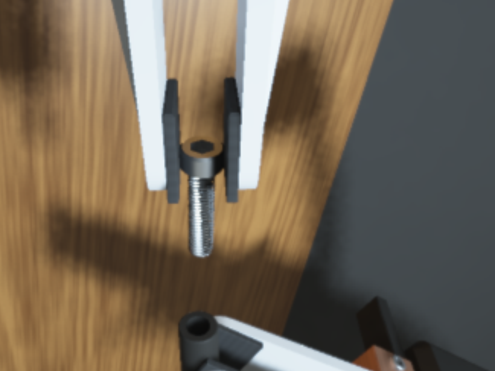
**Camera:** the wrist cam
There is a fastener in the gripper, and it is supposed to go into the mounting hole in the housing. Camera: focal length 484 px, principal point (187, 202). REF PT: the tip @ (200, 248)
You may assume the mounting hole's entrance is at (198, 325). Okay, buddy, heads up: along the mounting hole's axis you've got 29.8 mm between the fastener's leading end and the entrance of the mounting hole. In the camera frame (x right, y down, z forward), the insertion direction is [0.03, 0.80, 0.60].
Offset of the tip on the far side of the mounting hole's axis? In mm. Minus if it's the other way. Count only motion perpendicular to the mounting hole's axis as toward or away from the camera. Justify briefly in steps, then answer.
Tip at (200, 248), mounting hole at (198, 325)
Gap along the axis ≈ 29.8 mm
Pushed straight in, it lands at (202, 328)
Its miss has a component of 2.4 px towards the camera
Scale that way ≈ 2.92 px/mm
Offset = 2.4 / 2.92 = 0.8 mm
Answer: -0.8
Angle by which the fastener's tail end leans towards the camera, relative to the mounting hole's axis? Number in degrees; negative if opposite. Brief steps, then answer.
Tip at (200, 248)
20 mm back along its center line: (201, 181)
If it were straight, that would be at (199, 178)
The difference has a component of 2.9 px towards the camera
At about 2.65 px/mm, that's 2.9 / 2.65 = 1.1 mm
Its tail end leans asin(1.1 / 20) = 3° that way, so its tip points away from the camera
Answer: 3
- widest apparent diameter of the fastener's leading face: 24 px
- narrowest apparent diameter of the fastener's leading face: 17 px
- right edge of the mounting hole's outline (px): (210, 325)
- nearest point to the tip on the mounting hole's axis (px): (196, 246)
